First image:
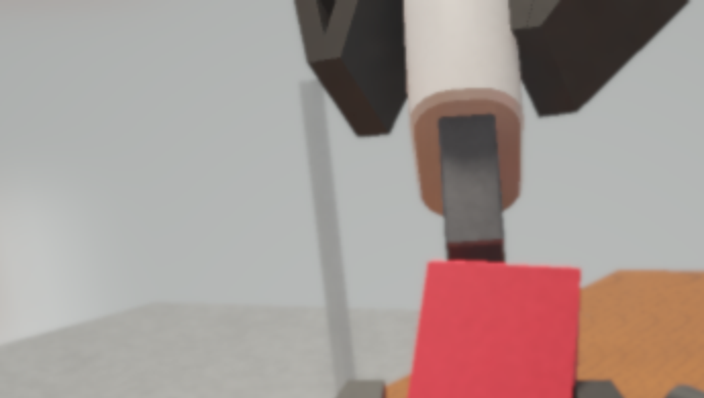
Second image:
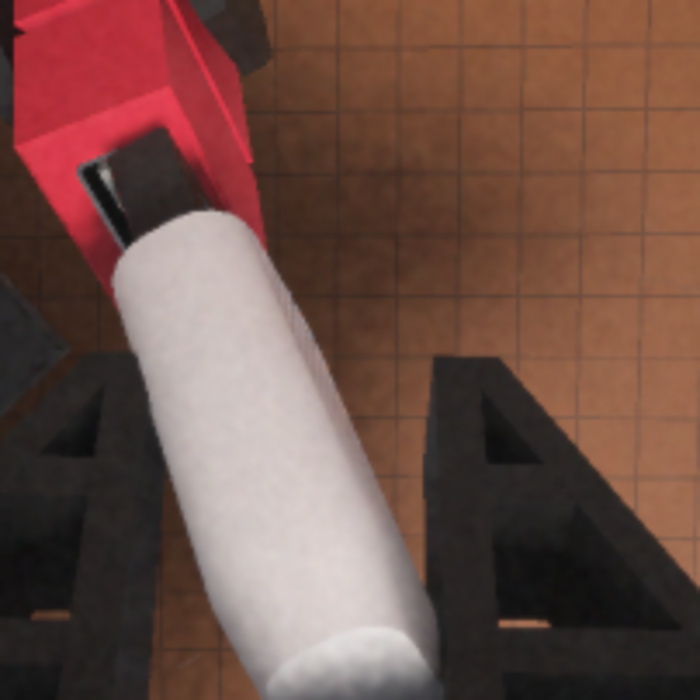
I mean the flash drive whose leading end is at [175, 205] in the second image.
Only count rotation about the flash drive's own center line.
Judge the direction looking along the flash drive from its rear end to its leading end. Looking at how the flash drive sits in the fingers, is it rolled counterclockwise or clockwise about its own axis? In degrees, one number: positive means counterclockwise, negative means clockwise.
24
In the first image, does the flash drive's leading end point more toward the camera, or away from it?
Toward
